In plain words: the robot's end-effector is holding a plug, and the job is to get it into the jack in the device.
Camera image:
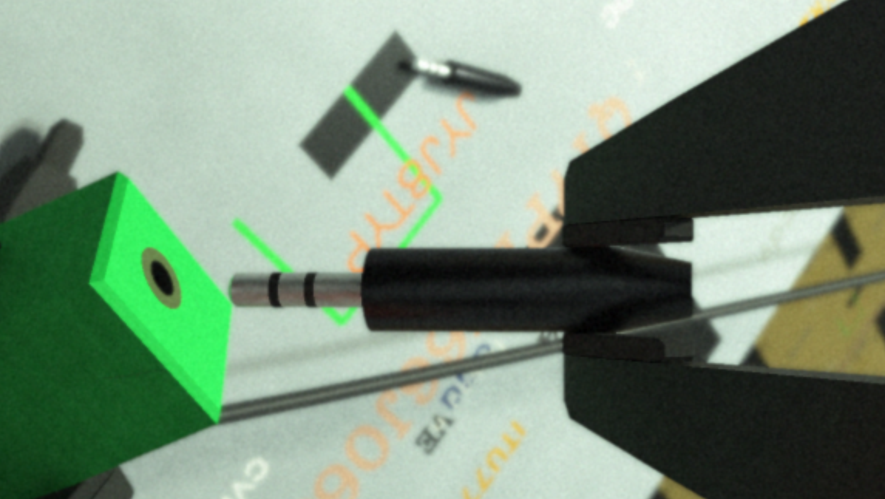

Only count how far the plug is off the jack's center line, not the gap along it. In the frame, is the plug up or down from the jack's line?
It's down from the line in the frame.
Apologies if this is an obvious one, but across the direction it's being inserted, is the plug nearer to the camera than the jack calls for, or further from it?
nearer
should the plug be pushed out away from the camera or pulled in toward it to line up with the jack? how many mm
pushed out away from the camera, 11 mm
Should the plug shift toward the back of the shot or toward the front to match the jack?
Toward the back
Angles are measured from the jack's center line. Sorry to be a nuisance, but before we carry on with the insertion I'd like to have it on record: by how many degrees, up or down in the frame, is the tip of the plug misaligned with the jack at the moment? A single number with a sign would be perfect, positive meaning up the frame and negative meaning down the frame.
+22°
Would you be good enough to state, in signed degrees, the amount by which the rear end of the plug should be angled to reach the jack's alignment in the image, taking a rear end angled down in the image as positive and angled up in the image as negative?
-22°
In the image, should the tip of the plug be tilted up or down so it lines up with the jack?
down
